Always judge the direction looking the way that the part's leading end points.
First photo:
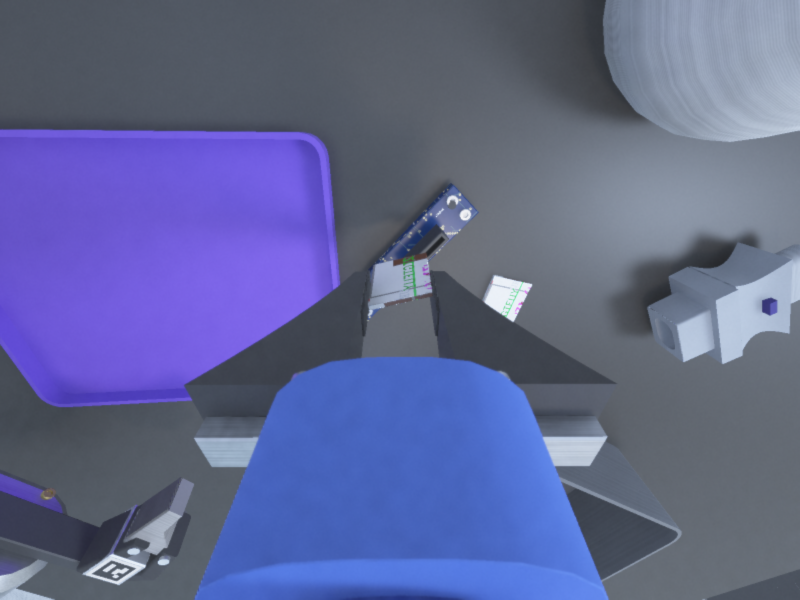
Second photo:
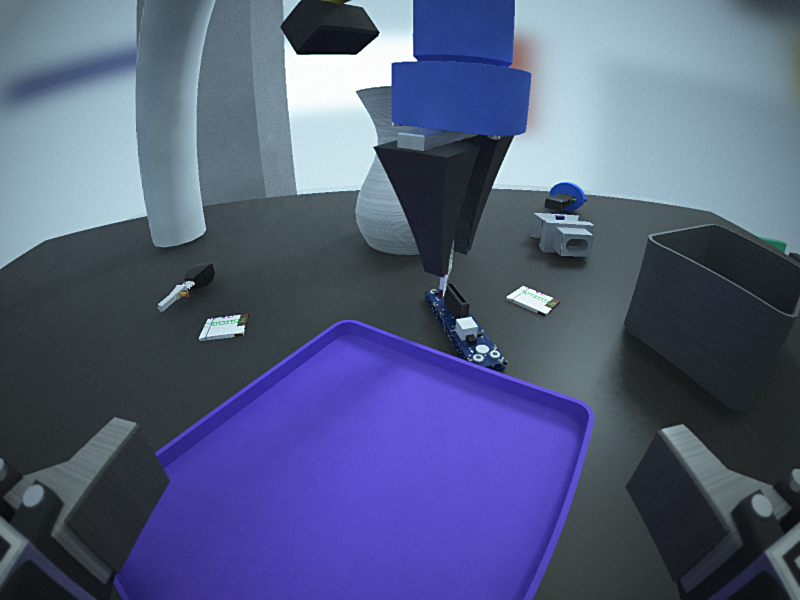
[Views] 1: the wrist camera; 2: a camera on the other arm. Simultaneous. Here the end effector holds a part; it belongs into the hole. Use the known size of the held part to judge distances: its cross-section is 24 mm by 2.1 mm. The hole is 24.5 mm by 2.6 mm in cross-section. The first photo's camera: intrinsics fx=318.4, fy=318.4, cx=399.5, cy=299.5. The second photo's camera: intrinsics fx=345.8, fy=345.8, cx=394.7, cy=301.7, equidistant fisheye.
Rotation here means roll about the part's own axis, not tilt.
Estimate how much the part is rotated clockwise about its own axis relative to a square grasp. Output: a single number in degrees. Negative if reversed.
-15
